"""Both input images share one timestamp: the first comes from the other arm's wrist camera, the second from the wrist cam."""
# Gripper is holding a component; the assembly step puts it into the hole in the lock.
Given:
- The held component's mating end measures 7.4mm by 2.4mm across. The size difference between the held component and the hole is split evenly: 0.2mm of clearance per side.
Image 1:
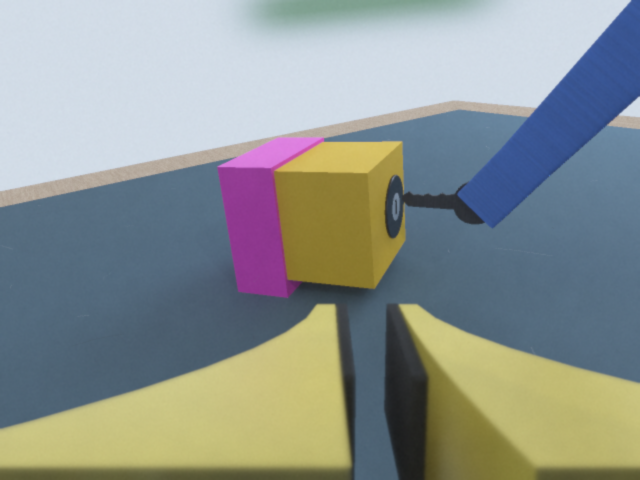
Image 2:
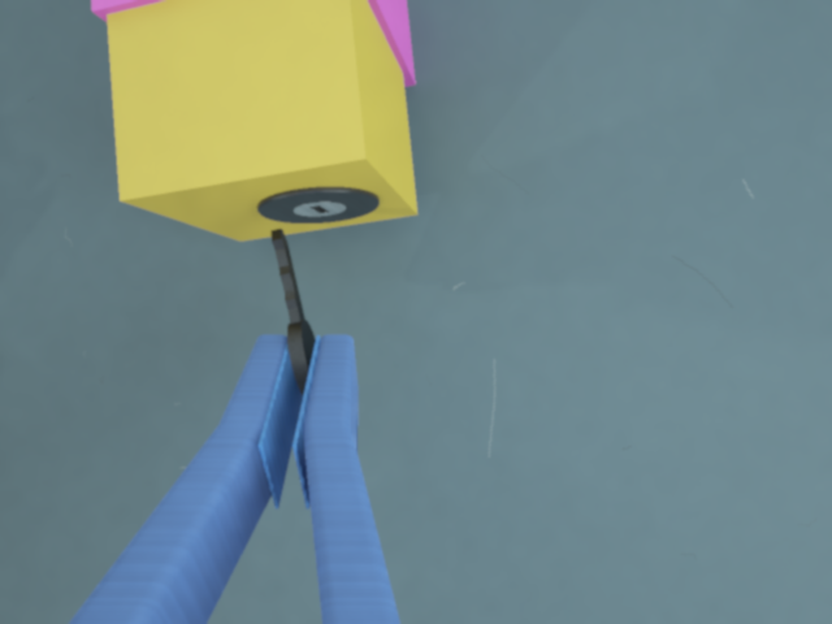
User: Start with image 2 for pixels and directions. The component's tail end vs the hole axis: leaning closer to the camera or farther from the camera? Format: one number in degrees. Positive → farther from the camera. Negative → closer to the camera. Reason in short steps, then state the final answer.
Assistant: If it were straight, the component would be seen about 77° from end-on
It's seen about 78° from end-on
Its tail end leans 78 - 77 = 1° farther from the camera, so its leading end points closer to the camera
So: 1

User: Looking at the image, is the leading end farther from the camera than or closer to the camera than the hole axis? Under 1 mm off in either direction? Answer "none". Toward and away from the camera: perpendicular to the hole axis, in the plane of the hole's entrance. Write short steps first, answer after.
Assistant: Image 2: leading end at (276,230), hole at (319,209)
Image 1: leading end at (402,197), hole at (396,206)
Let g be the gap along the axis, d the offset away from image 2's camera, and s the offset to the right in image 2
s ≈ -11.1 mm
In image 2 it looks 4.3 mm out along the axis: 0.97 g + 0.26 d + 0.01 s = 4.3
In image 1 it looks -4.4 mm across the axis (down is positive): 1.0 d + 0.04 s = -4.4
Solving: g = 5.6 mm, d = -4.0 mm
So: Closer

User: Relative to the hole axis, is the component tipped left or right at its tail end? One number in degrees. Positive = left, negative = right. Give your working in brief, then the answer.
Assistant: Leading end at (276,230)
30 mm back along its center line: (304,348)
If it were straight, that would be at (287,351)
The difference has a component of 16.5 px right
At about 4.19 px/mm, that's 16.5 / 4.19 = 3.9 mm
Its tail end leans asin(3.9 / 30) = 7° that way, so its leading end points left
So: -7

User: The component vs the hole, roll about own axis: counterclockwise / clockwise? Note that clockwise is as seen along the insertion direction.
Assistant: Clockwise
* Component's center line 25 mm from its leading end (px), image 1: (457,201)
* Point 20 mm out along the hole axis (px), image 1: (437,208)
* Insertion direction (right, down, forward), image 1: [-0.93, -0.06, 0.37]
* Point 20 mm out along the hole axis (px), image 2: (327,286)
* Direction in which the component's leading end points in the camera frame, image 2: [-0.23, -0.97, 0.02]
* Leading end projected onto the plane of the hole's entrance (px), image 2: (275,207)
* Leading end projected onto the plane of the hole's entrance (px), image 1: (390,197)
